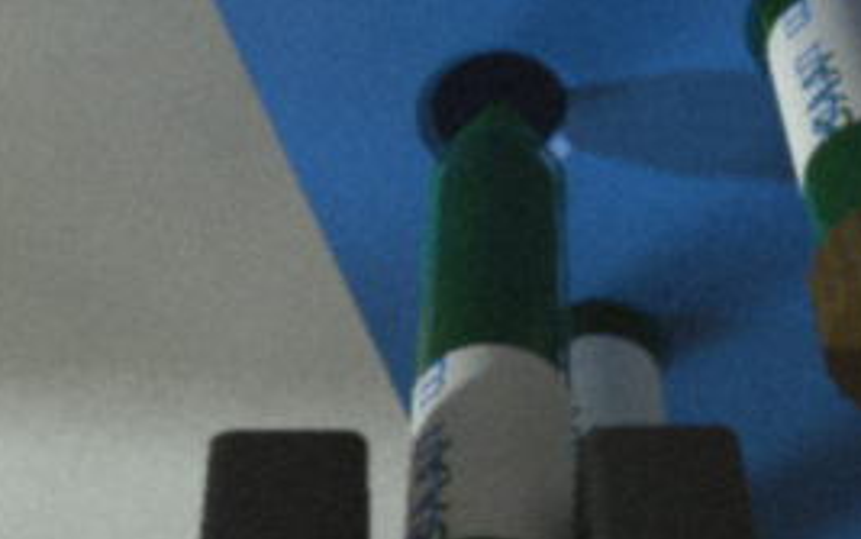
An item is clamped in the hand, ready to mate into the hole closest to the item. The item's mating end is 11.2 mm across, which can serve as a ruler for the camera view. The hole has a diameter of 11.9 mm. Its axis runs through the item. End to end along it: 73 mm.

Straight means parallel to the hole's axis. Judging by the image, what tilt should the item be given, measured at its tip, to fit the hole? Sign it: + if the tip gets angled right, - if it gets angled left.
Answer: -3°

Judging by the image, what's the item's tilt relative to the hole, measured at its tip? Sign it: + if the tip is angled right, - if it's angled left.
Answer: 3°
